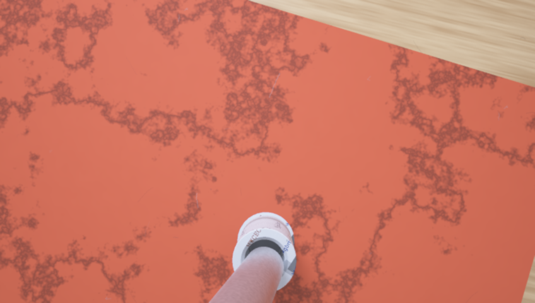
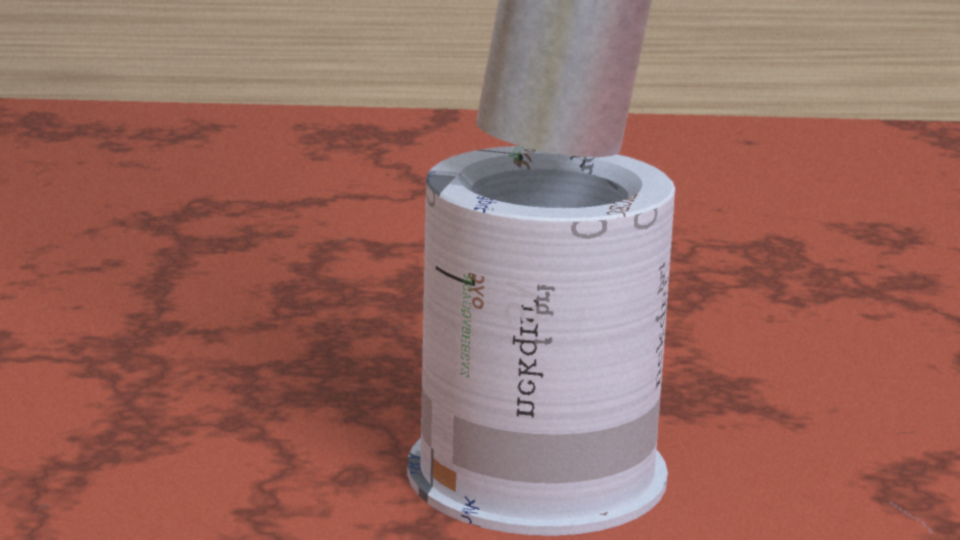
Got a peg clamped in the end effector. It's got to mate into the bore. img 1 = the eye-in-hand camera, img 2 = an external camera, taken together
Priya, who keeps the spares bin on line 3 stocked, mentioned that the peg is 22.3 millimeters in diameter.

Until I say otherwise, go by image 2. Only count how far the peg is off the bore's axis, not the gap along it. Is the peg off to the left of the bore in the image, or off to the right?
It's off to the left.
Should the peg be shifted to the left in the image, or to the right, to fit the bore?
It should be shifted to the right.
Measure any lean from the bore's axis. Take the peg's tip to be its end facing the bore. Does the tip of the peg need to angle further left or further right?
Further right
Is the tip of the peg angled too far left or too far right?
Too far left
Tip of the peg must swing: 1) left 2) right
2
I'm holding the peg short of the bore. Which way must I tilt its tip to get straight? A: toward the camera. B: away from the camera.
B
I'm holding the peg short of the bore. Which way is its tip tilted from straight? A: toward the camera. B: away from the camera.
A
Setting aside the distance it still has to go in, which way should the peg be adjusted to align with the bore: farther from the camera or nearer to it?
Nearer
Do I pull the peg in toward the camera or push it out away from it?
Pull it in toward the camera, 1.2 mm.
